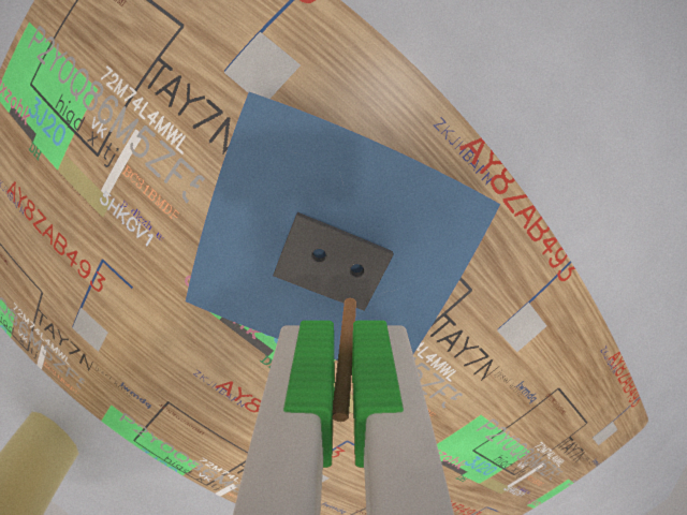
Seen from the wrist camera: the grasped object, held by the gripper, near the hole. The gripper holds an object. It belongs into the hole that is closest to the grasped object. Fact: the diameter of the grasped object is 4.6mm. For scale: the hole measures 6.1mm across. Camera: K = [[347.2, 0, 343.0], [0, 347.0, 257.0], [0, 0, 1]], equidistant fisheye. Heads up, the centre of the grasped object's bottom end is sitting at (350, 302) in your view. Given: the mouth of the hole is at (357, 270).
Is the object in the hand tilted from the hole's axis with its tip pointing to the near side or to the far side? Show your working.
Tip at (350, 302)
50 mm back along its center line: (340, 409)
If it were straight, that would be at (353, 396)
The difference has a component of 12.8 px to the far side
At about 2.65 px/mm, that's 12.8 / 2.65 = 4.8 mm
Its tail end leans asin(4.8 / 50) = 6° that way, so its tip points to the near side
=> near side
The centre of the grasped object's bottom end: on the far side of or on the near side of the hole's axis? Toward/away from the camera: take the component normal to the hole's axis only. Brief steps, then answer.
Tip at (350, 302), hole at (357, 270)
Gap along the axis ≈ 25.2 mm
Pushed straight in, it lands at (349, 274)
Its miss has a component of 3.6 px to the far side
Scale that way ≈ 2.08 px/mm
Offset = 3.6 / 2.08 = 1.7 mm
=> far side
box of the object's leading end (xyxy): [344, 297, 356, 307]
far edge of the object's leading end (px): (350, 307)
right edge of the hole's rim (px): (364, 270)
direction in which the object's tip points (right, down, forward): [0.07, -0.46, 0.89]
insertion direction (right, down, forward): [0.00, -0.37, 0.93]
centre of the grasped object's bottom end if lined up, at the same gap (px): (359, 297)
